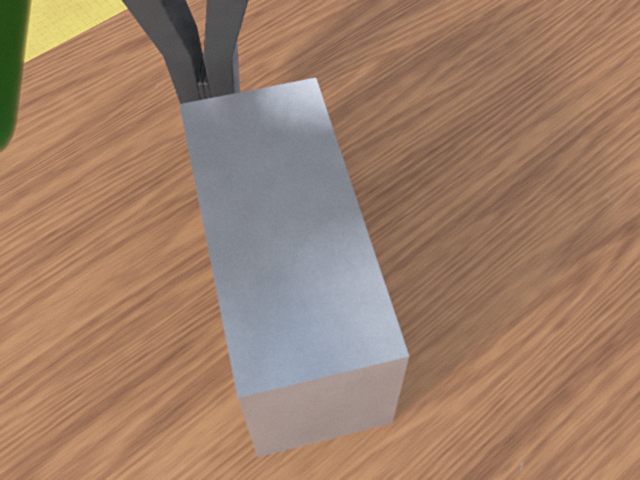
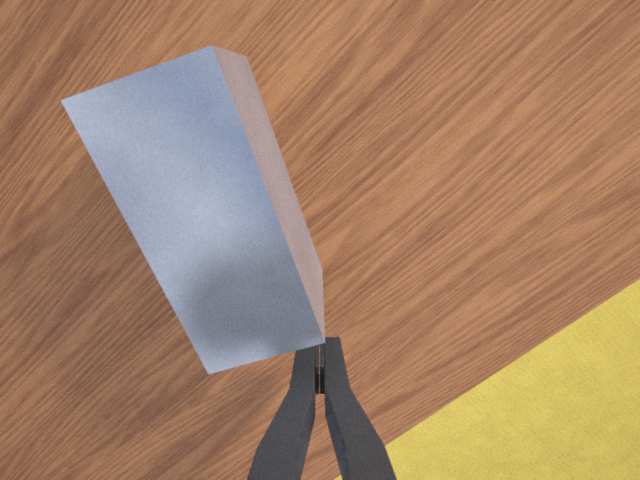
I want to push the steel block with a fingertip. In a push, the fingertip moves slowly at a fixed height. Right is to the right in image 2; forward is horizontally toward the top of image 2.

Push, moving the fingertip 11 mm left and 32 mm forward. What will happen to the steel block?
It slides along with almost no turn.

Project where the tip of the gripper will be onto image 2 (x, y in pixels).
(292, 285)

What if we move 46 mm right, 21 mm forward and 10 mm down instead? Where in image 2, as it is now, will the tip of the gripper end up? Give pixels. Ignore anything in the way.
(425, 294)

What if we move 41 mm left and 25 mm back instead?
(227, 396)
